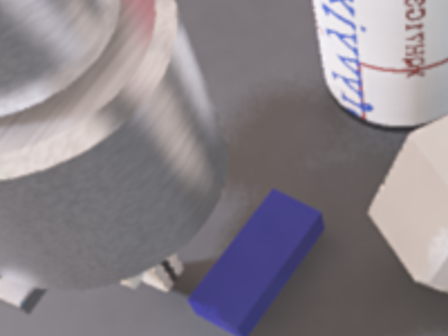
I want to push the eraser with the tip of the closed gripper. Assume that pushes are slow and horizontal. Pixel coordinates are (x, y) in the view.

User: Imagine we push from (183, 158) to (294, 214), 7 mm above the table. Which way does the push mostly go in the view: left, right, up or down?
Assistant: right

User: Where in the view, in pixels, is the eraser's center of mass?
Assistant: (259, 262)

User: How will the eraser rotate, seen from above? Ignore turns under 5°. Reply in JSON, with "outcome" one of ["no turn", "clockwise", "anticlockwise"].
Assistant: {"outcome": "clockwise"}
